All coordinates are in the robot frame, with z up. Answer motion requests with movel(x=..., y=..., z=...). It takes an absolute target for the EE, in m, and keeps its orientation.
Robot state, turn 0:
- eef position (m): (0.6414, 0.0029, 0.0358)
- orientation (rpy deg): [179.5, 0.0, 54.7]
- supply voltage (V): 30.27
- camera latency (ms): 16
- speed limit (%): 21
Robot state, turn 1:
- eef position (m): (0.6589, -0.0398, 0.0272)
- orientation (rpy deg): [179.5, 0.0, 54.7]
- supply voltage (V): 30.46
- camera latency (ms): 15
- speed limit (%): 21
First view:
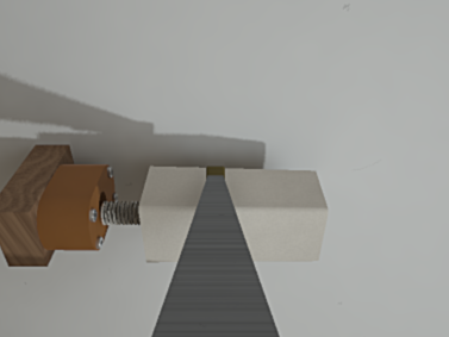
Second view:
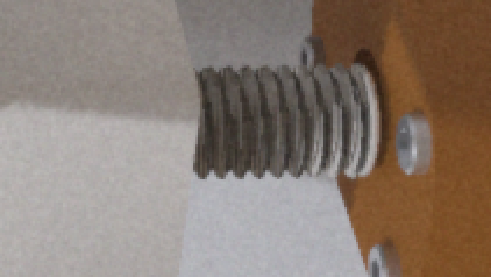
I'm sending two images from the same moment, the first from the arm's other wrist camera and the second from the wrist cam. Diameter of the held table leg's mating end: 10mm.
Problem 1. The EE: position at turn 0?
(0.6414, 0.0029, 0.0358)

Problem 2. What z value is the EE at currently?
0.0272 m
